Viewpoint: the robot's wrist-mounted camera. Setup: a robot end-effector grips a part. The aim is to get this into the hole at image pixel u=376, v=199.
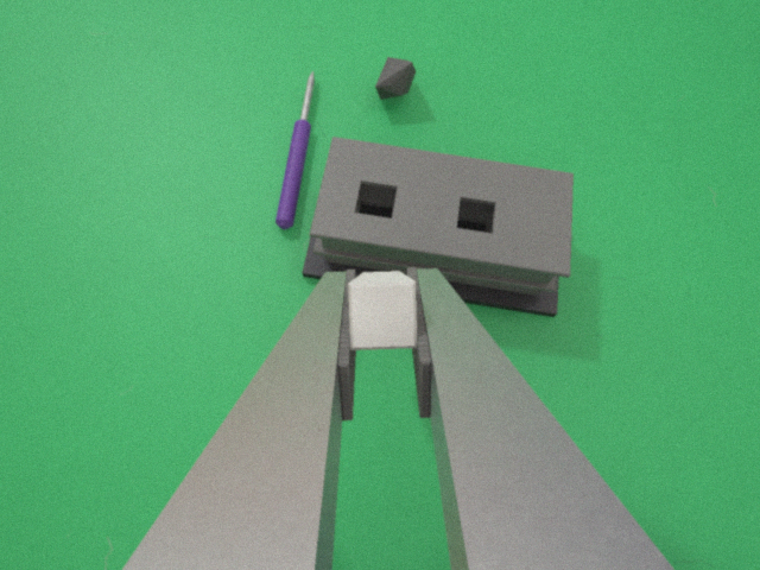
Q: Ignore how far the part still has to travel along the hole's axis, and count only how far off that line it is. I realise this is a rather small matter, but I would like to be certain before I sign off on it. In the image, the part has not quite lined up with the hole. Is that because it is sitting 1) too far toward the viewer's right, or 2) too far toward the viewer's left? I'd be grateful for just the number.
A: 1
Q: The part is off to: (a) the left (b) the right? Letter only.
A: b
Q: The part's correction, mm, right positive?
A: -4.0 mm
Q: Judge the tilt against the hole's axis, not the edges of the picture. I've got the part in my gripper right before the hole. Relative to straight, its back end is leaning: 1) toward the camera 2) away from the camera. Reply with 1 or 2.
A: 1
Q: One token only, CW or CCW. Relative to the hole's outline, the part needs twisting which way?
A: CW
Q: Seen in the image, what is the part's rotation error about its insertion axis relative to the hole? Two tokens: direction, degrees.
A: anticlockwise 11
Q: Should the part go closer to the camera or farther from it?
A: Farther
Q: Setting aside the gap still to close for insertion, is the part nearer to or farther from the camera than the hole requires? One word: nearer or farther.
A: nearer
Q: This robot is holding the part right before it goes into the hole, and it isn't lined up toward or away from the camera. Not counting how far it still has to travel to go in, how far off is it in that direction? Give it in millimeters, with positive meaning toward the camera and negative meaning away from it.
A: +37.2 mm
